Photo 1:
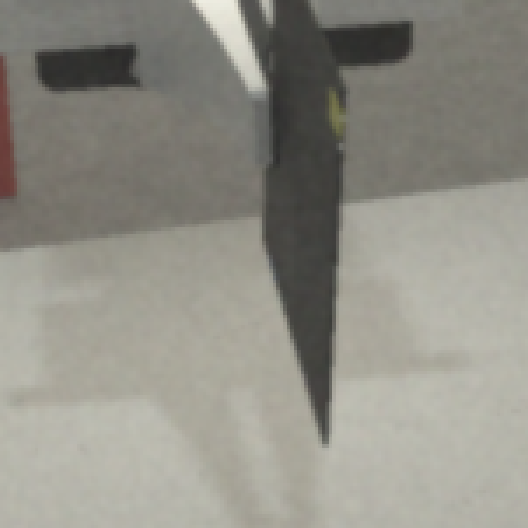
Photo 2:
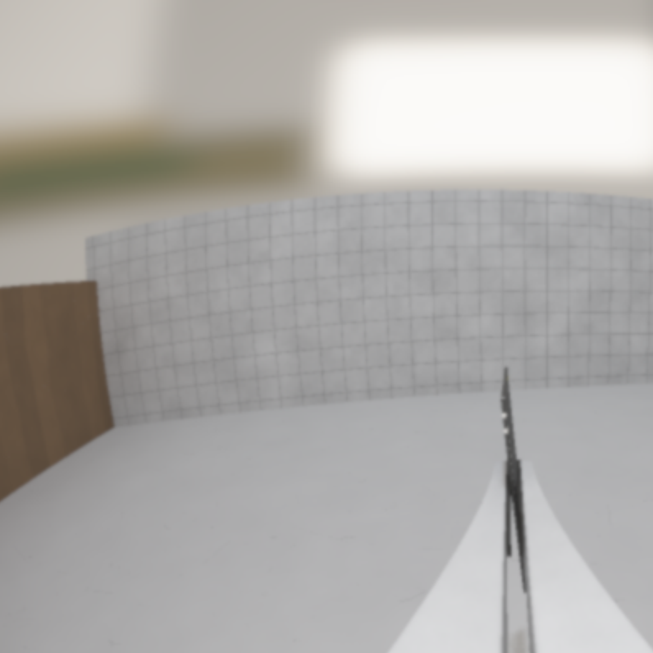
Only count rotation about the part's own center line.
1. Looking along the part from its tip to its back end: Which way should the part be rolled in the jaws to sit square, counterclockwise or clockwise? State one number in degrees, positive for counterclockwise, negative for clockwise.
5

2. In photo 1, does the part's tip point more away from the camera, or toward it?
toward

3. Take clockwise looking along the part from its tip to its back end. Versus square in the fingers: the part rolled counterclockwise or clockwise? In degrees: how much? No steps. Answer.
5° clockwise
